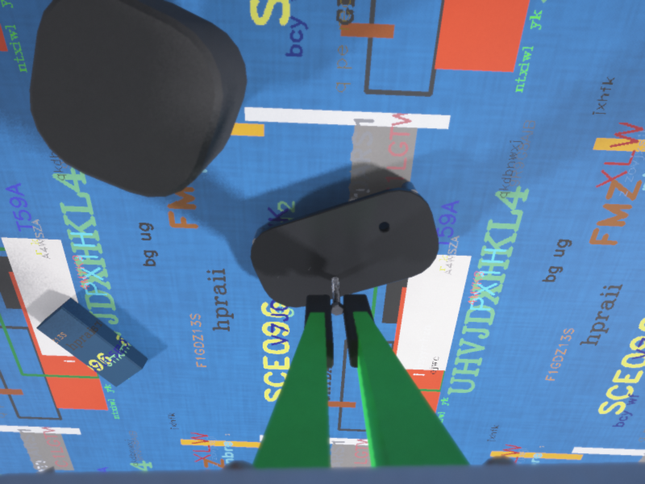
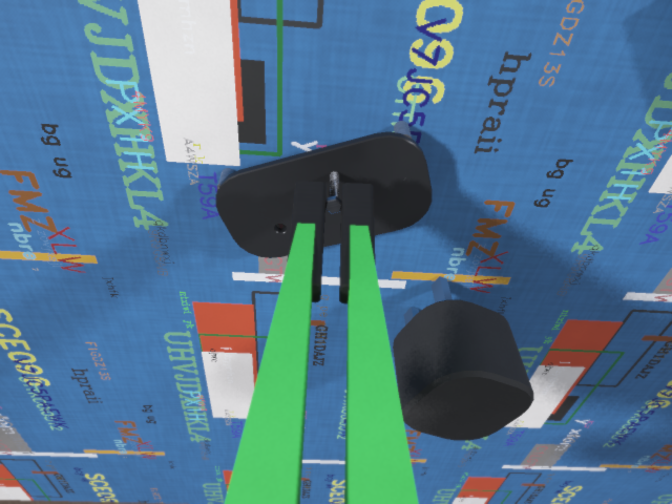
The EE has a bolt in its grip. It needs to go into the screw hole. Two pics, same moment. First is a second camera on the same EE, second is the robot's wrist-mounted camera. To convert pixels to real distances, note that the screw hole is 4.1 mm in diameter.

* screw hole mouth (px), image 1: (384, 227)

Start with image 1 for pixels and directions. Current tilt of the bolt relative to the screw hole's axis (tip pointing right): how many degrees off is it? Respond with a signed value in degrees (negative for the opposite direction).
-1
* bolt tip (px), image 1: (335, 279)
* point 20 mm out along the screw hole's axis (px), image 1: (391, 251)
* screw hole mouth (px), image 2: (280, 228)
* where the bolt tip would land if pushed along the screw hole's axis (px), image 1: (335, 279)
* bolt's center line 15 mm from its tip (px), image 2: (333, 199)
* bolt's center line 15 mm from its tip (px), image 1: (336, 303)

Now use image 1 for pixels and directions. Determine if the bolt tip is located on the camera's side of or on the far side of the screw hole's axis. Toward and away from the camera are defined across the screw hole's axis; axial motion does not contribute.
far side

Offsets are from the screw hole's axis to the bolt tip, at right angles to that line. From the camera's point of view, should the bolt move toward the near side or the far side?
Toward the near side.
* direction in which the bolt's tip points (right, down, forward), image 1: [-0.01, -0.51, 0.86]

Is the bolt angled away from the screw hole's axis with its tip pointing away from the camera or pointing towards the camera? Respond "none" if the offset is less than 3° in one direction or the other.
towards

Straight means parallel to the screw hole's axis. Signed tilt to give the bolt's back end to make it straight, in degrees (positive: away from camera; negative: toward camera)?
-4°
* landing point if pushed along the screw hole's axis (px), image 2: (334, 174)
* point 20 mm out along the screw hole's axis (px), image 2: (275, 267)
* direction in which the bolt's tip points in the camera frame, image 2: [0.02, -0.61, 0.79]

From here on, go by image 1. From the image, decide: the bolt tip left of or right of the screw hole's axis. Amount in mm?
left, 21.9 mm

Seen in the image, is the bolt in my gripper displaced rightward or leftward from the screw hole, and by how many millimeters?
Leftward, 21.9 mm
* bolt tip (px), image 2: (334, 175)
